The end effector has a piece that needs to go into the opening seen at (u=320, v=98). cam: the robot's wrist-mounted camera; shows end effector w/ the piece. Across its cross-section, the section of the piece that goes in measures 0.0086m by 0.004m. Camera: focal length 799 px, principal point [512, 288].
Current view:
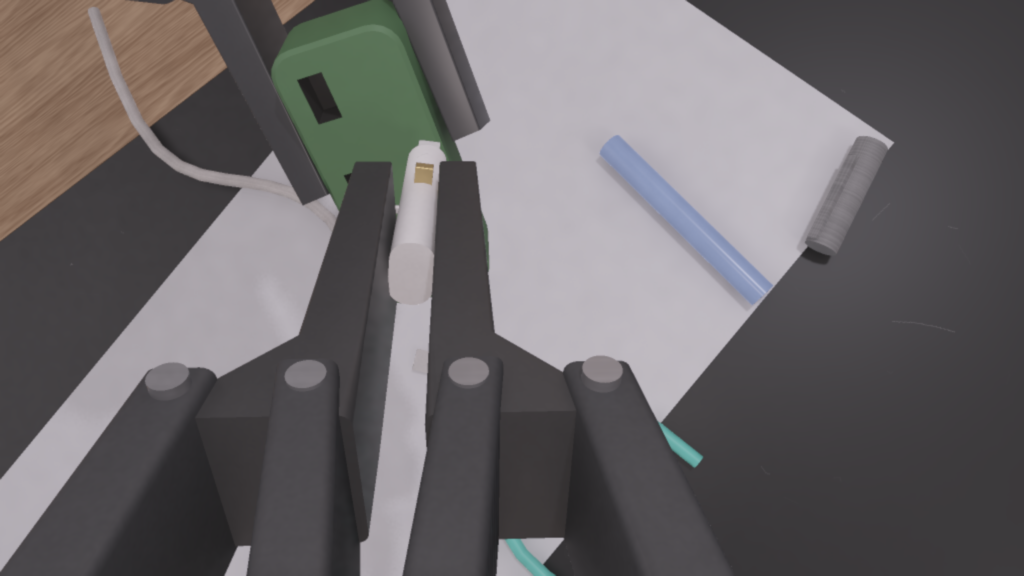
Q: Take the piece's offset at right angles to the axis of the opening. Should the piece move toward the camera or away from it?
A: toward

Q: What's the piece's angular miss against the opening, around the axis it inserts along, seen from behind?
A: 25 degrees clockwise

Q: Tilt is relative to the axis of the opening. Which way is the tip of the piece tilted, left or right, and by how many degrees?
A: Right, 2 degrees

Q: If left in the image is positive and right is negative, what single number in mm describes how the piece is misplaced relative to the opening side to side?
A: -22.7 mm

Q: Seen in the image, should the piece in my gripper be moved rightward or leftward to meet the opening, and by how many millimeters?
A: Leftward, 22.7 mm

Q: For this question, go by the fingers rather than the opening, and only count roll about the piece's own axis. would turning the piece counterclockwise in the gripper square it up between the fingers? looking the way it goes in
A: yes

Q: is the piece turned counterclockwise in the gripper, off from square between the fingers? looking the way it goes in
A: no
